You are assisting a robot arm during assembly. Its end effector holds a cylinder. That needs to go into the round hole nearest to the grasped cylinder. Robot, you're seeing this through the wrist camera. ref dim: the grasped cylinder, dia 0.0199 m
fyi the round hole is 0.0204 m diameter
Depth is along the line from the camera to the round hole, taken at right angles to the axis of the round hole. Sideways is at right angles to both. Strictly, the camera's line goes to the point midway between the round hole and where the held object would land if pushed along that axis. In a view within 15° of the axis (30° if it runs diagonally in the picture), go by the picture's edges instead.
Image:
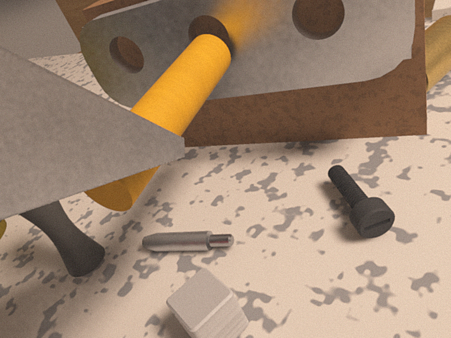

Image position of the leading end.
(210, 55)
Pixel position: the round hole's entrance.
(208, 37)
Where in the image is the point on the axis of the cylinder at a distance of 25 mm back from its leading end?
(187, 83)
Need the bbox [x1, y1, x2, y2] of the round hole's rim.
[188, 15, 229, 59]
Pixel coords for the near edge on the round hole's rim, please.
(221, 23)
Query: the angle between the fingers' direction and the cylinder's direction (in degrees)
41°
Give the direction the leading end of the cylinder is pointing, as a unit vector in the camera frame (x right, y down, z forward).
[0.35, -0.67, 0.65]
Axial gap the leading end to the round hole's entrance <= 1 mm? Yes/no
no
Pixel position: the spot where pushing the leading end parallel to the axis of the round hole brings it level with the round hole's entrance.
(213, 51)
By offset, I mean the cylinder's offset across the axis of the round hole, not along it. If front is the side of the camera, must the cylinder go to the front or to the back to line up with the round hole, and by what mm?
To the front, 3 mm.
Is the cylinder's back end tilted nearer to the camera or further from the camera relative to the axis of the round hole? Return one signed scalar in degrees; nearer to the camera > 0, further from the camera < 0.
-1
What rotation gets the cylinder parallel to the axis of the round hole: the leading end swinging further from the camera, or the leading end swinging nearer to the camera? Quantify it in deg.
further, 1°
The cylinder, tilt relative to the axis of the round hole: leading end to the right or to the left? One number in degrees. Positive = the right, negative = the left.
-2
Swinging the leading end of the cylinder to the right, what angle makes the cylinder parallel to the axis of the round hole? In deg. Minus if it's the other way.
2
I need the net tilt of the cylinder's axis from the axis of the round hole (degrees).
2°
